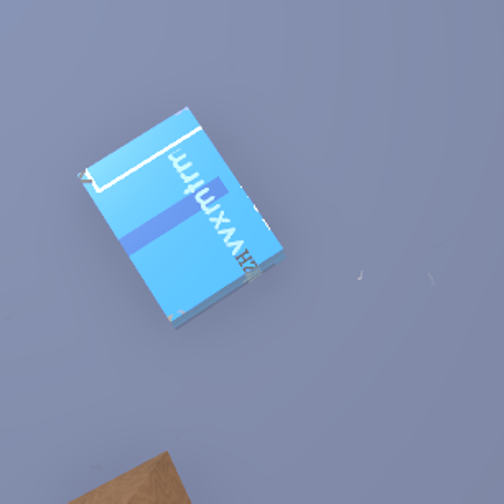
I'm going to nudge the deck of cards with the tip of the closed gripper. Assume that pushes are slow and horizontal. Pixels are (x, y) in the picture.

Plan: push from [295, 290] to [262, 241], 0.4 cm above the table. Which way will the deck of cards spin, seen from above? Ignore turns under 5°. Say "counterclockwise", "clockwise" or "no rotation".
counterclockwise
